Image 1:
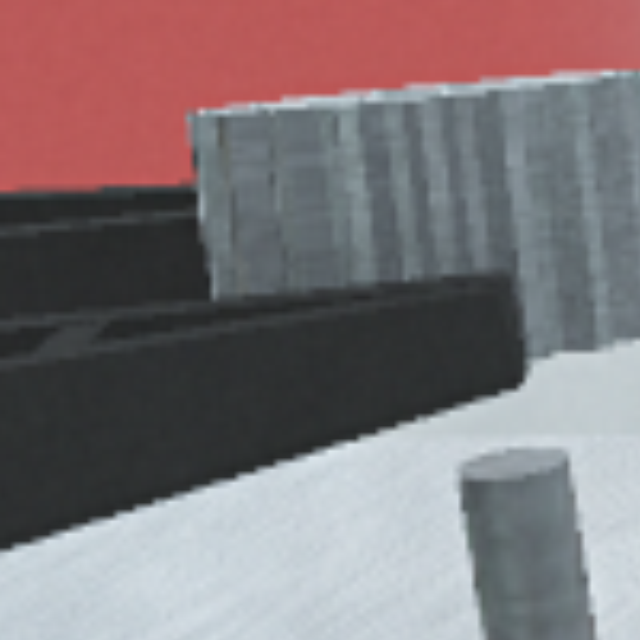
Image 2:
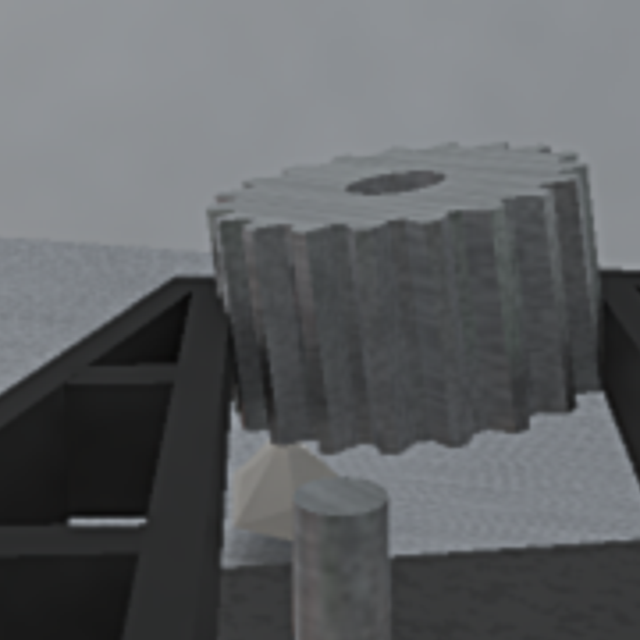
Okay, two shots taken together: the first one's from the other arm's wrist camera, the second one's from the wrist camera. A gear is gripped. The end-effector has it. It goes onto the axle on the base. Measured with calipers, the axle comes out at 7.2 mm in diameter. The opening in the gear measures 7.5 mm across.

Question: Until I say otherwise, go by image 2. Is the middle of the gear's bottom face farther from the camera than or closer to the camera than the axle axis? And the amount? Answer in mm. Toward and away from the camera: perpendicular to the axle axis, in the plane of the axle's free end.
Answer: 1.2 mm closer
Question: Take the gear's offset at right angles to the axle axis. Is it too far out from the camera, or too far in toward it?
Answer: Too far in toward the camera, 1.2 mm.
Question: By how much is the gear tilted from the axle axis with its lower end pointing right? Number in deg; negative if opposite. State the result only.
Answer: 7
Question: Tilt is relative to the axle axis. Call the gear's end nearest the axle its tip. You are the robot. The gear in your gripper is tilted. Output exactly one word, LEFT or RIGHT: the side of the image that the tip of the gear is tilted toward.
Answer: RIGHT
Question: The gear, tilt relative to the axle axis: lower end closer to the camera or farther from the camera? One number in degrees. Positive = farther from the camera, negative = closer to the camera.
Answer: -1
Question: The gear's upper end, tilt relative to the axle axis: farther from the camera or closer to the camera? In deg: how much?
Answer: 1 degree farther
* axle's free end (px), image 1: (512, 462)
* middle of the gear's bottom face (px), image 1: (452, 346)
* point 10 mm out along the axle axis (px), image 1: (488, 308)
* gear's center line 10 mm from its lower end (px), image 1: (432, 180)
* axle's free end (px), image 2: (340, 495)
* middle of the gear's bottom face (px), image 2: (420, 384)
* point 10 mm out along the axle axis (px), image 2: (340, 367)
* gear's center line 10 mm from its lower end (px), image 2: (404, 253)
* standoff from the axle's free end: 9.1 mm
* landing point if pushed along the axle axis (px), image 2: (420, 502)
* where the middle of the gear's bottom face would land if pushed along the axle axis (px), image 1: (475, 490)
